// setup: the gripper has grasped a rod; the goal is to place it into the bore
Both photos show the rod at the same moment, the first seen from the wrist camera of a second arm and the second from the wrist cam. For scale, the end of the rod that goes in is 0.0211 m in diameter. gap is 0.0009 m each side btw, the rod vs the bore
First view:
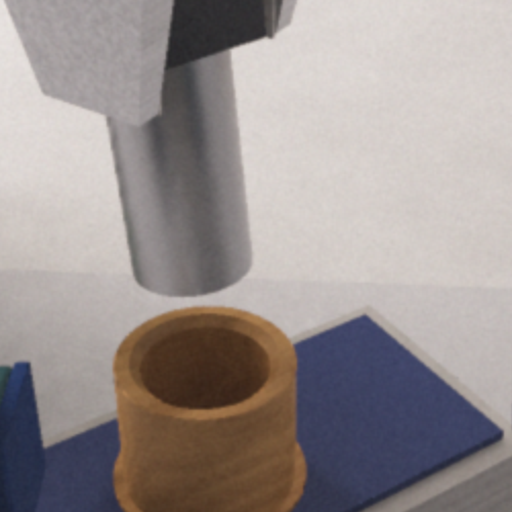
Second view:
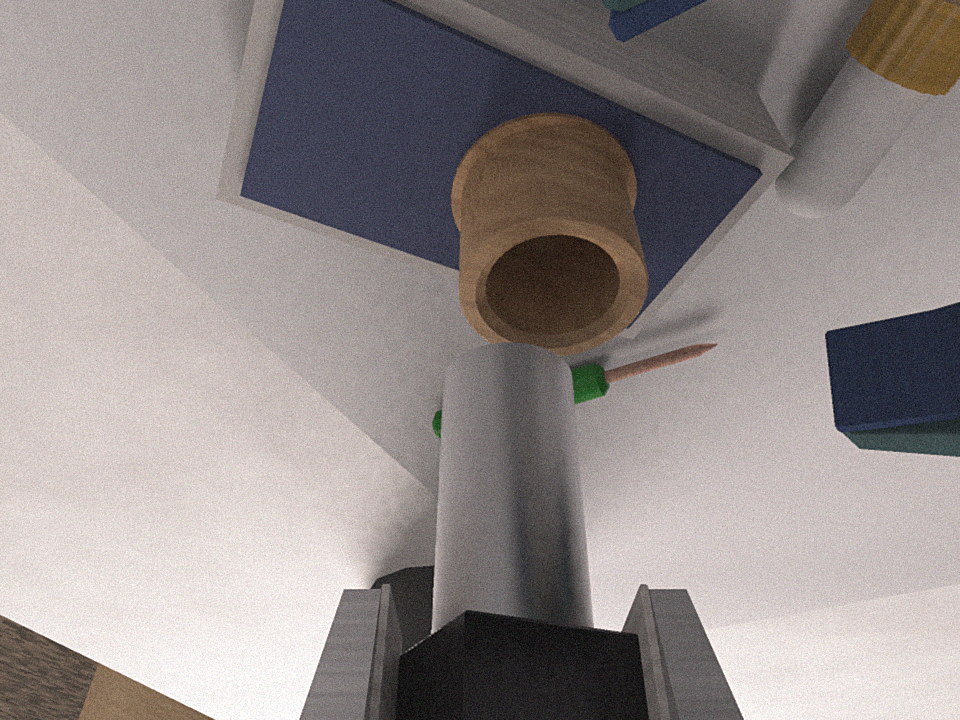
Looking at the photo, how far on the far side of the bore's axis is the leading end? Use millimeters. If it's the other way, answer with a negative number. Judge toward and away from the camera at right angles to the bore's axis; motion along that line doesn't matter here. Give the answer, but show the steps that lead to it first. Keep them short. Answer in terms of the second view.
The second view: leading end at (507, 381), bore at (553, 295)
The first view: leading end at (192, 264), bore at (205, 359)
Let g be the gap along the axis, d the offset away from the second view's camera, and s the offset to the right in the second view
s ≈ -8.5 mm
In the second view it looks 13.2 mm out along the axis: 0.68 g + 0.73 d + 0.04 s = 13.2
In the first view it looks -1.3 mm across the axis (right is positive): -0.86 d - 0.51 s = -1.3
Solving: g = 12.9 mm, d = 6.6 mm
Answer: 6.6
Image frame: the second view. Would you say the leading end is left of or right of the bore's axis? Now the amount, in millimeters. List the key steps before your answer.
Leading end at (507, 381), bore at (553, 295)
Gap along the axis ≈ 12.8 mm
Pushed straight in, it lands at (505, 326)
Its miss has a component of 49.3 px left
Scale that way ≈ 5.8 px/mm
Offset = 49.3 / 5.8 = 8.5 mm
Answer: left, 8.5 mm
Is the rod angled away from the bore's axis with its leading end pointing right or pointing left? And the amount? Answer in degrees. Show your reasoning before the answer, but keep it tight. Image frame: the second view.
Leading end at (507, 381)
30 mm back along its center line: (511, 559)
If it were straight, that would be at (513, 551)
The difference has a component of 3.8 px left
At about 7.3 px/mm, that's 3.8 / 7.3 = 0.5 mm
Its rear end leans asin(0.5 / 30) = 1° that way, so its leading end points right
Answer: right, 1°
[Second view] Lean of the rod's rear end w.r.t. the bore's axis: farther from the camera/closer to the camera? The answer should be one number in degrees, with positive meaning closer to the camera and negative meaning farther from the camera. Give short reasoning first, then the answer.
If it were straight, the rod would be seen about 50° from end-on
It's seen about 55° from end-on
Its rear end leans 55 - 50 = 5° farther from the camera, so its leading end points closer to the camera
Answer: -5
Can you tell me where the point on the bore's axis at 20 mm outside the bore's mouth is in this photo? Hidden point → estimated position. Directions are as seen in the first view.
(200, 265)
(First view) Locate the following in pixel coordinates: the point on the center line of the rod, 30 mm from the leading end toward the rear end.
(170, 105)
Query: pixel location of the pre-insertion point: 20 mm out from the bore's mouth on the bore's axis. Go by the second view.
(562, 386)
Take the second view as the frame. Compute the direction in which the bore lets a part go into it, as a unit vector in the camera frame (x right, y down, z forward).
[0.00, -0.74, 0.67]
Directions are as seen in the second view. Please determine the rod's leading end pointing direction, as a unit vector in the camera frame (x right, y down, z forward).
[0.01, -0.80, 0.59]
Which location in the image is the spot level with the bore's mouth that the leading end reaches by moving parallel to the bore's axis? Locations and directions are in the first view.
(196, 322)
